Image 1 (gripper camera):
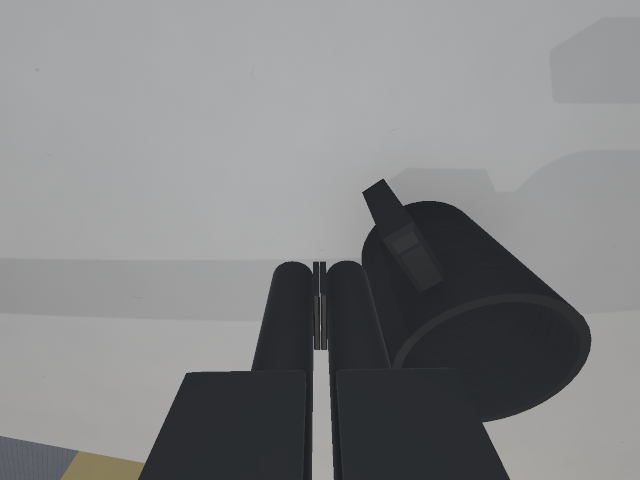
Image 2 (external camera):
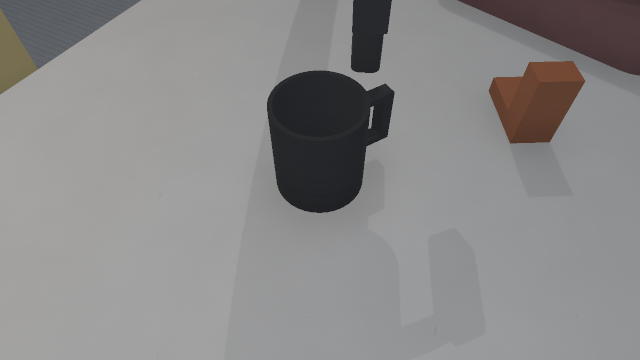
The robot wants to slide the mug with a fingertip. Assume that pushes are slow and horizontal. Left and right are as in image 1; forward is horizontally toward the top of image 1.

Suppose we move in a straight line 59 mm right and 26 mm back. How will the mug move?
It slides along with almost no turn.

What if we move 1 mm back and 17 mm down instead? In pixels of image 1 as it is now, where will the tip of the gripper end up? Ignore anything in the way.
[319, 263]

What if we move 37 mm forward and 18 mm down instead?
[319, 168]

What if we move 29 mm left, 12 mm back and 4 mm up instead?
[239, 323]

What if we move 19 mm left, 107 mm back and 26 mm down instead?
[288, 402]

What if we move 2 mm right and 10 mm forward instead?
[325, 264]

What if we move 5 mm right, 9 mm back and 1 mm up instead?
[334, 308]

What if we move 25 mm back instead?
[319, 338]

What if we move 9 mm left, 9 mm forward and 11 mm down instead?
[294, 248]
